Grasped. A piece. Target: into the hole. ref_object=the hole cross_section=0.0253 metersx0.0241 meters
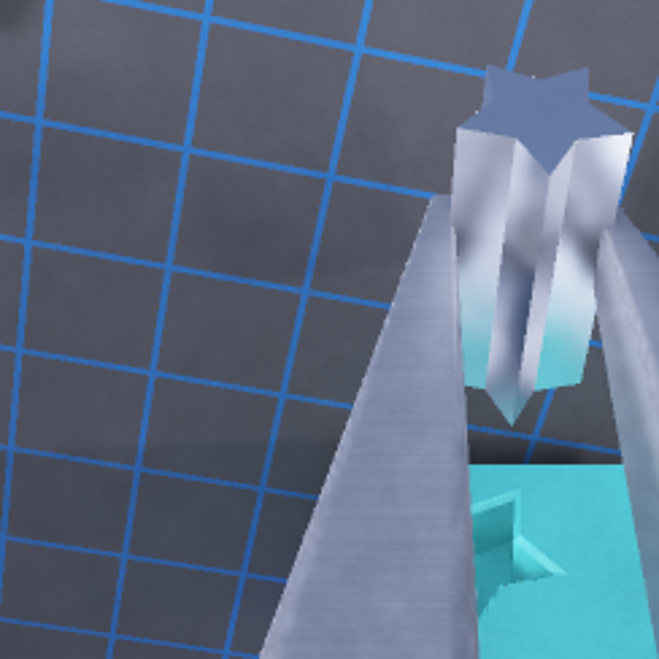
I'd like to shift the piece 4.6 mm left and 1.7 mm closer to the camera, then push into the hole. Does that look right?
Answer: Not yet. Swing the piece's rear end 3° left and 13° farther from the camera, pivoting on its tip. Then make that move, and guide it straight in.
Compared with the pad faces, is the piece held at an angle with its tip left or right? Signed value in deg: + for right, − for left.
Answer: -2
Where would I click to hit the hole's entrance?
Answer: (470,548)
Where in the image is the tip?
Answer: (507,362)
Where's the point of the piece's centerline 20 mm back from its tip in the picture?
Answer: (520,269)
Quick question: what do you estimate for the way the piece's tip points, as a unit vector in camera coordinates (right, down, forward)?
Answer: [-0.04, 0.77, 0.64]
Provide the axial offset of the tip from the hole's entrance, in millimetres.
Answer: 35.8
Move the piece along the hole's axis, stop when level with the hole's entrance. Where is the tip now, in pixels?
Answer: (499,541)
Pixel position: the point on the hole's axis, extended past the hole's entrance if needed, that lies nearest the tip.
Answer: (474,368)
